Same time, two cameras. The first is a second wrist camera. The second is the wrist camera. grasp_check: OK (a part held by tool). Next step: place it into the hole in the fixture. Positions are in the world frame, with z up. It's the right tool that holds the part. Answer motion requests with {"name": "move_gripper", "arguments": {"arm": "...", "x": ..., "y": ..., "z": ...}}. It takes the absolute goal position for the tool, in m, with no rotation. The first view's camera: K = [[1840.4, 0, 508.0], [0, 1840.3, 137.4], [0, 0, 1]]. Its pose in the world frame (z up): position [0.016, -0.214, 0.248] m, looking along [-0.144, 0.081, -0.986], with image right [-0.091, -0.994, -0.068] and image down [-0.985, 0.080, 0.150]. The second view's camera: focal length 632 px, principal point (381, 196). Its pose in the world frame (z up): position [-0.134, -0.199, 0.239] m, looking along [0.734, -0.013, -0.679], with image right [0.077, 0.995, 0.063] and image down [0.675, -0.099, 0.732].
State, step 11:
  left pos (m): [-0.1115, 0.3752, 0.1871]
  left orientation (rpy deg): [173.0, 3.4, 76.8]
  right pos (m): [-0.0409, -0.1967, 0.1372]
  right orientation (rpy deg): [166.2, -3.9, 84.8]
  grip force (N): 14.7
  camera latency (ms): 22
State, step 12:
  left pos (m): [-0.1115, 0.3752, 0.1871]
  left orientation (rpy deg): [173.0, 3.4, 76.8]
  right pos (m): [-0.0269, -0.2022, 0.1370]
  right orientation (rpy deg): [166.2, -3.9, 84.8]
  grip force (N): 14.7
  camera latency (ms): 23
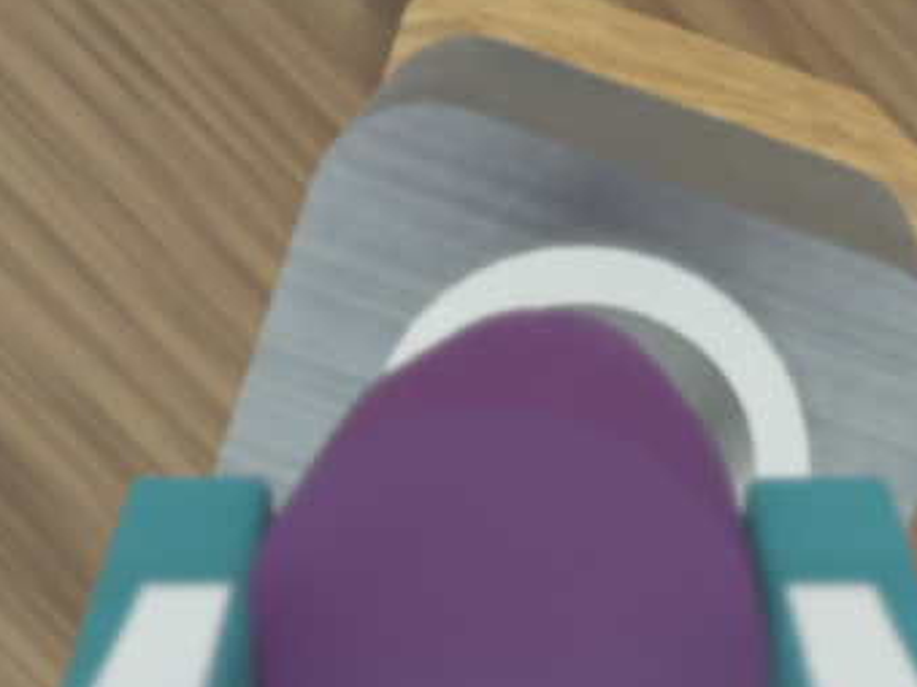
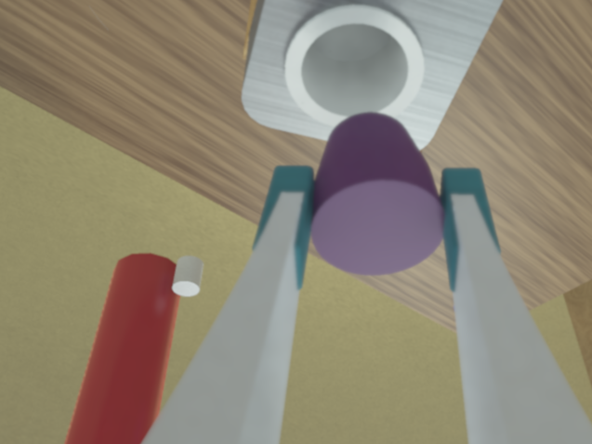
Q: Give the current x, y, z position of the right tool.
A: [-0.0269, -0.2022, 0.1370]
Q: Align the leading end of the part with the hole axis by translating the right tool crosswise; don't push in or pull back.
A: {"name": "move_gripper", "arguments": {"arm": "right", "x": -0.0367, "y": -0.2034, "z": 0.1363}}
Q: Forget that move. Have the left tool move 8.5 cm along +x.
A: {"name": "move_gripper", "arguments": {"arm": "left", "x": -0.0265, "y": 0.3752, "z": 0.1871}}
